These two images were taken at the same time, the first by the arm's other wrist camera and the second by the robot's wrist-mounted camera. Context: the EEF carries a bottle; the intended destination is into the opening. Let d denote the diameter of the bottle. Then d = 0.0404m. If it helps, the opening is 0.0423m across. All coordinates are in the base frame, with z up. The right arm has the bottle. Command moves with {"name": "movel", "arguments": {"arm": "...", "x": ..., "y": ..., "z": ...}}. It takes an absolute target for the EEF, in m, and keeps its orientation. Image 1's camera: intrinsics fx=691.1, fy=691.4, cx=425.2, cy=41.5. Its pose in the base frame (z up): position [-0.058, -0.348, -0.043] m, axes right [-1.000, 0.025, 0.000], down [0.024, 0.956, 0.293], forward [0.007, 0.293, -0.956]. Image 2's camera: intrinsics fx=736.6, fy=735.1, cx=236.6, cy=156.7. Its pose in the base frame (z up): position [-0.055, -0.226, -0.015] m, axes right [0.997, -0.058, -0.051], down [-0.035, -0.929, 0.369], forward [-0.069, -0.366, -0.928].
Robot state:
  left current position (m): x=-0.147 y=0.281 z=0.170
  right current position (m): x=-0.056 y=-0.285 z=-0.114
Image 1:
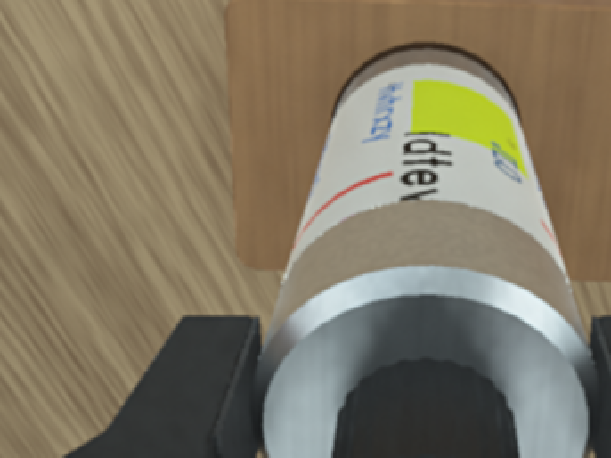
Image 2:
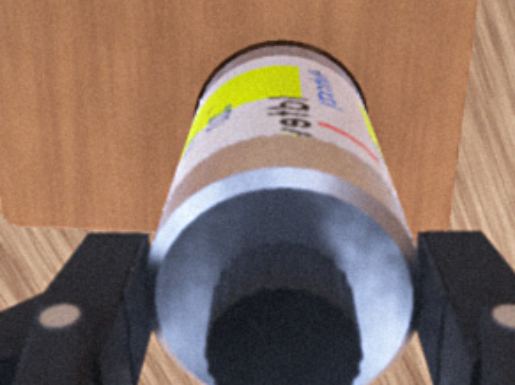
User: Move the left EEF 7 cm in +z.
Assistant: {"name": "movel", "arguments": {"arm": "left", "x": -0.147, "y": 0.281, "z": 0.240}}
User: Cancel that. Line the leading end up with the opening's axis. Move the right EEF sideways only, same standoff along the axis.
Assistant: {"name": "movel", "arguments": {"arm": "right", "x": -0.056, "y": -0.285, "z": -0.114}}
